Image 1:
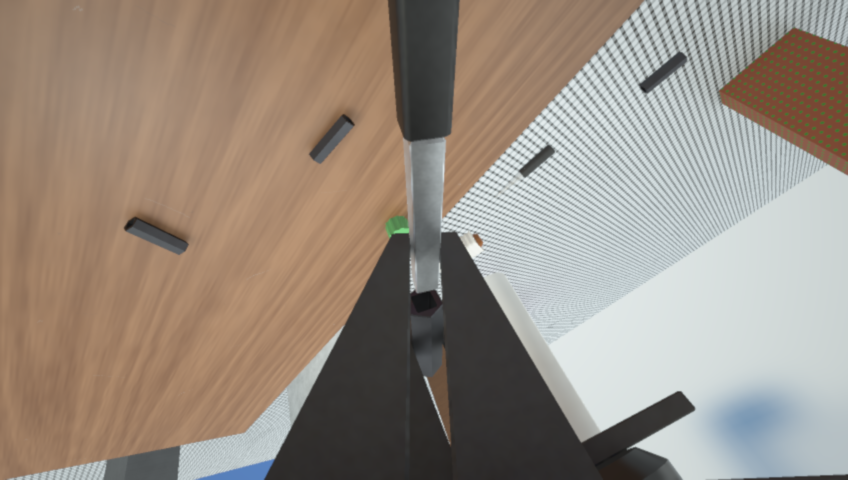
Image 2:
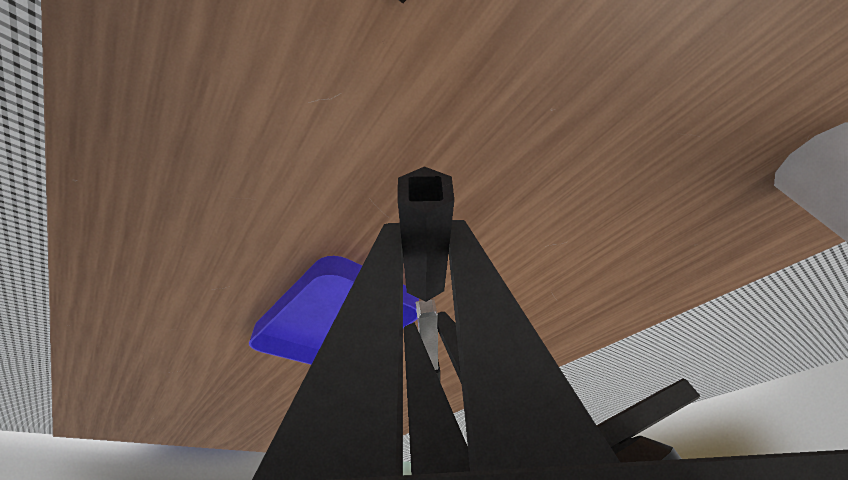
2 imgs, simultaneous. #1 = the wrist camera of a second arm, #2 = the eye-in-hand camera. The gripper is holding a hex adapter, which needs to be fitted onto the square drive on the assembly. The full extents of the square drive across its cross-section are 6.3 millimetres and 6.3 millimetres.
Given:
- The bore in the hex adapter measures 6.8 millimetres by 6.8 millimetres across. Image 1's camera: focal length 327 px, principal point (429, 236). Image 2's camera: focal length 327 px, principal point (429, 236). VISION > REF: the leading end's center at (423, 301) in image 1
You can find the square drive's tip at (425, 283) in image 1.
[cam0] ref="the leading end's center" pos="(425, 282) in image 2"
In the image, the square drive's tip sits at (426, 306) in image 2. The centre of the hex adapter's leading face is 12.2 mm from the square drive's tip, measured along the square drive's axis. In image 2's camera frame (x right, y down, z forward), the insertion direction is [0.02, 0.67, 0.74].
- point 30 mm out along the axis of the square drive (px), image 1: (425, 328)
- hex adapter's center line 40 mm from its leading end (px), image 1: (425, 362)
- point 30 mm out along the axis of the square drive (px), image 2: (422, 246)
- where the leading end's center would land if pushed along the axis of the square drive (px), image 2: (426, 303)
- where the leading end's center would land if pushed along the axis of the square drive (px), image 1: (423, 280)
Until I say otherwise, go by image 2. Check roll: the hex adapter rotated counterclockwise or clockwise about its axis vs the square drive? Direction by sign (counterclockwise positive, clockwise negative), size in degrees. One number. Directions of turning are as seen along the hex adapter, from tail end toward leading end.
-7.4
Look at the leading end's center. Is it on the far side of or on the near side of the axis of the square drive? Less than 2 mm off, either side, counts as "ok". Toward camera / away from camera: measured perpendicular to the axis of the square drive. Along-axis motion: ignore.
ok
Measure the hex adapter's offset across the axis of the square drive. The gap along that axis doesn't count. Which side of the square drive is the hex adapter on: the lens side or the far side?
the far side
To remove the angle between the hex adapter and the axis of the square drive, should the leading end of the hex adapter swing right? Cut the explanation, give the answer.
yes
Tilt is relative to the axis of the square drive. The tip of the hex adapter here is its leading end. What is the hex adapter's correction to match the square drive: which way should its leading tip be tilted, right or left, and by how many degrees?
Right, 1.7 degrees
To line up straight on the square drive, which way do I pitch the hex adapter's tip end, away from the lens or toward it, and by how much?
Toward the lens, 6.9°
